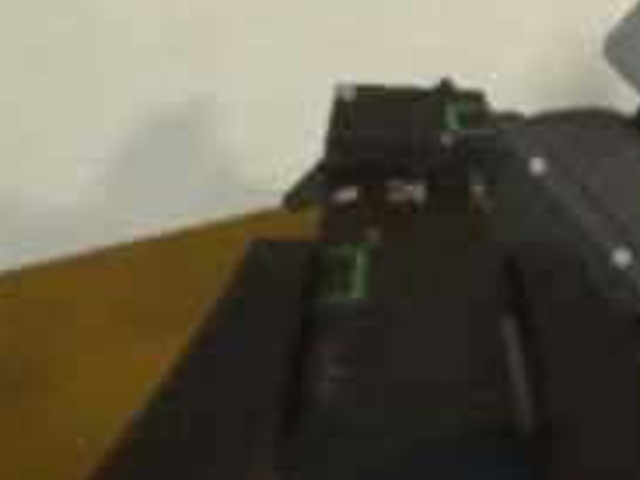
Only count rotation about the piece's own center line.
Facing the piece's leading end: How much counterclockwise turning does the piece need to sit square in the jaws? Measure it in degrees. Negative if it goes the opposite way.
-3

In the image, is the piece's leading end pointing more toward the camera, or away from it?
away
